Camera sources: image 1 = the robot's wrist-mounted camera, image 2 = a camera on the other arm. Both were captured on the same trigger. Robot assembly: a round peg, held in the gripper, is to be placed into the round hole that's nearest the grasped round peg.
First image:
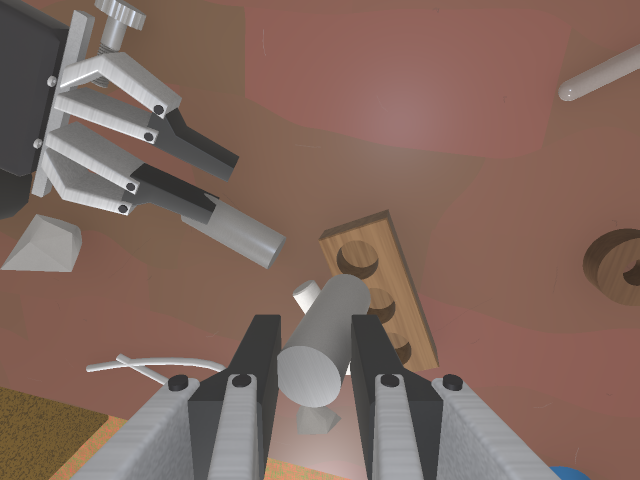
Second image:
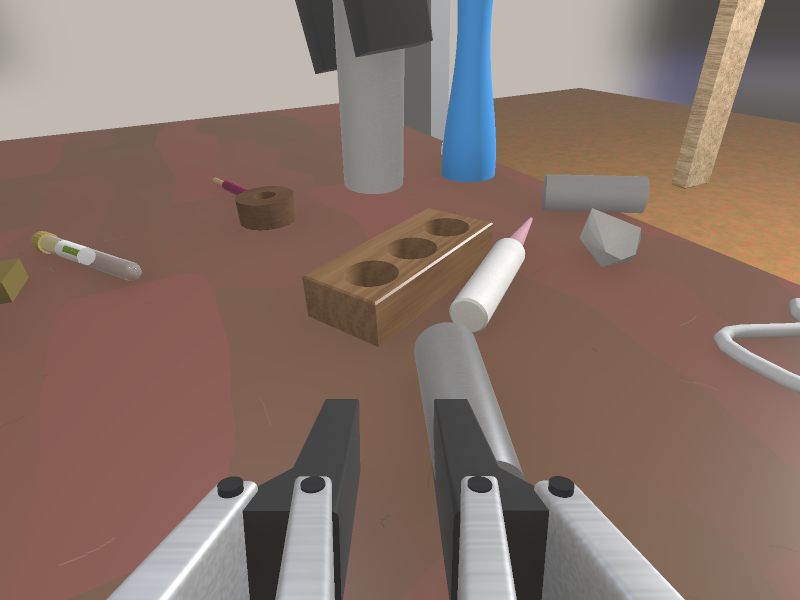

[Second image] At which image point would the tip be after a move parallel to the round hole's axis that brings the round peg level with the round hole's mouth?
[379, 271]
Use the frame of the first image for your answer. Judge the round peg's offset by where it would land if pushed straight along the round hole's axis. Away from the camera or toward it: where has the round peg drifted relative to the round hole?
Away from it
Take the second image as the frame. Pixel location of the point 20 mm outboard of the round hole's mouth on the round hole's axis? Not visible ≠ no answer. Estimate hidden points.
[368, 229]
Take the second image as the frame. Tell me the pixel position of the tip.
[373, 182]
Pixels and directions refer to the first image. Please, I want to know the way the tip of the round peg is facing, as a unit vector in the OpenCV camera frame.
[0.28, -0.29, 0.92]
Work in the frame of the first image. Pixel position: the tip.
[346, 296]
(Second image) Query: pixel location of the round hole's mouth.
[371, 273]
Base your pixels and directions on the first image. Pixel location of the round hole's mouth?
[357, 260]
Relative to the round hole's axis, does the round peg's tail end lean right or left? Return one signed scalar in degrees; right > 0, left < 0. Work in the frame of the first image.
-4
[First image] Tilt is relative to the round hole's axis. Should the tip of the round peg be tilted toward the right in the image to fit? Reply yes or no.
no
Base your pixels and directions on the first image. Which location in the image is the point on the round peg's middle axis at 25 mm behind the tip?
[333, 322]
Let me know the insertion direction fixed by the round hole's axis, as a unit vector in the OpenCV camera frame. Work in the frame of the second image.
[0.03, 0.85, 0.53]
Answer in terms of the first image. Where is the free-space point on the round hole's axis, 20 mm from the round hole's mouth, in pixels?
[353, 273]
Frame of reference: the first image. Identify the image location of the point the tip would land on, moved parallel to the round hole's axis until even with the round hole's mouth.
[355, 266]
